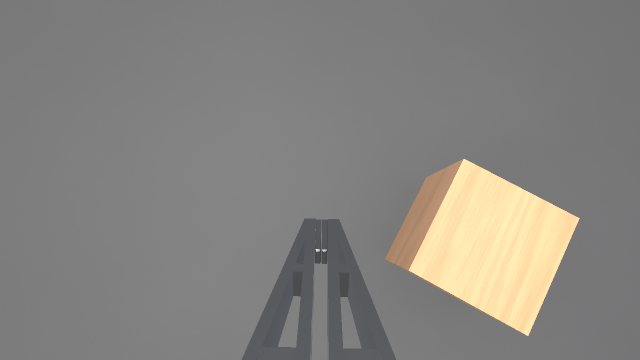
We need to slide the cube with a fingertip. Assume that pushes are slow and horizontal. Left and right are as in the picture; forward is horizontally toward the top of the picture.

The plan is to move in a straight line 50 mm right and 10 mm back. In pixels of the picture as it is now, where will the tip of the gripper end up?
(471, 255)

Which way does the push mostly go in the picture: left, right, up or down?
right

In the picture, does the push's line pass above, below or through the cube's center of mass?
Below it

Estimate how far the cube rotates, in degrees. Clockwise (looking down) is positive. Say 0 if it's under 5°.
-50

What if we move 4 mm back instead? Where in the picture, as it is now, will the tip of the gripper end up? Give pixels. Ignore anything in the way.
(321, 237)

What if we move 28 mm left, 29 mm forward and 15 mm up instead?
(229, 129)

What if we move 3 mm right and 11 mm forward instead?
(329, 193)

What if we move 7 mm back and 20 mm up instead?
(321, 248)
